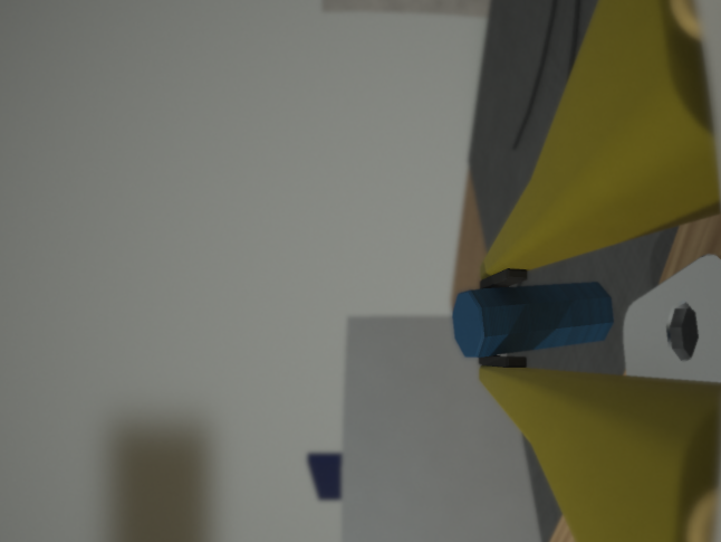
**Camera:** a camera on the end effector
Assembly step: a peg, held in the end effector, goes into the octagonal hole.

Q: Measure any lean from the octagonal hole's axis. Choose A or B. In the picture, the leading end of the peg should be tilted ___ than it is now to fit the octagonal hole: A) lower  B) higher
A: A
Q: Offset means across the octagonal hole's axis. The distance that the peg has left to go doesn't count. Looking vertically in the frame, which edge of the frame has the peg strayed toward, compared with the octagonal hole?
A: The top edge
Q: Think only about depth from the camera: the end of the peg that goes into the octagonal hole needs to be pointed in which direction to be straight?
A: Toward the camera
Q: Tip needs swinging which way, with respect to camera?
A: Toward the camera.
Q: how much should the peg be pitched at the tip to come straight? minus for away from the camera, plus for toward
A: +17°
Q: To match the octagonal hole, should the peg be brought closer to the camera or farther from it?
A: Farther
